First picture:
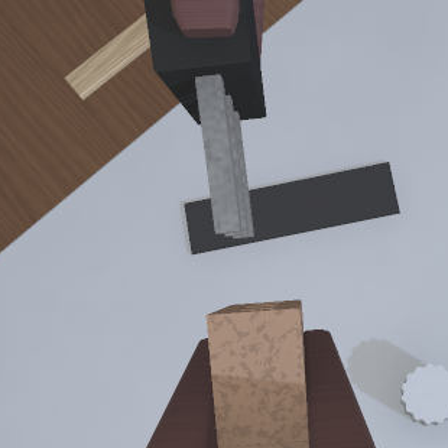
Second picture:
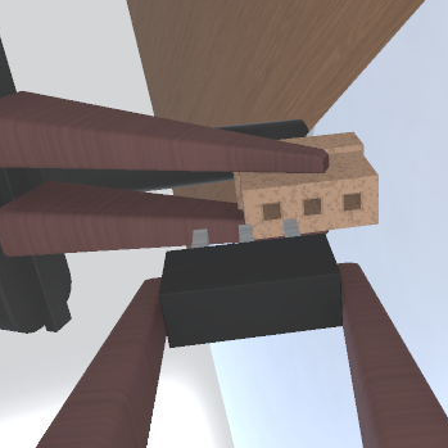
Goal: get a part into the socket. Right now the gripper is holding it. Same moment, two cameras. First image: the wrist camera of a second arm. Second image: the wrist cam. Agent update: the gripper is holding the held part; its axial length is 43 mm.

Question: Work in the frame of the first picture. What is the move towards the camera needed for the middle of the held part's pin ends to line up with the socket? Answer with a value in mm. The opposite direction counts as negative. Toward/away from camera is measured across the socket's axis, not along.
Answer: -20.3
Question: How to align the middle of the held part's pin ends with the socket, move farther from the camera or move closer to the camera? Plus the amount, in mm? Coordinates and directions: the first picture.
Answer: Farther, 20.3 mm
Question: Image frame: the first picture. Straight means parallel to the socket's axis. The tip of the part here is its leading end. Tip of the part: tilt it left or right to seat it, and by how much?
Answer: Left by 2°
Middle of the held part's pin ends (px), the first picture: (237, 235)
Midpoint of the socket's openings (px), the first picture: (260, 306)
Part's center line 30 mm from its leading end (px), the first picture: (212, 44)
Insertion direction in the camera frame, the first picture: [0.07, 0.99, 0.11]
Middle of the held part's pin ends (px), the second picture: (245, 230)
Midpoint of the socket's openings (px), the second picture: (312, 208)
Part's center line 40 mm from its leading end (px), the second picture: (253, 304)
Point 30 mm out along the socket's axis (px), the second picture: (332, 255)
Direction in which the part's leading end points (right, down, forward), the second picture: [-0.13, -0.45, 0.88]
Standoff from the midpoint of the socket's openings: 12.7 mm
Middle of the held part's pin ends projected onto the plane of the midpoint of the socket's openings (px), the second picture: (242, 211)
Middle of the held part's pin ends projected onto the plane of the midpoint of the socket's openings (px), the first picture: (243, 312)
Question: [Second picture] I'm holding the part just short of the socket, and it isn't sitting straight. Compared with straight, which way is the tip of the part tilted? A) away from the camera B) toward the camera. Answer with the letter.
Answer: A
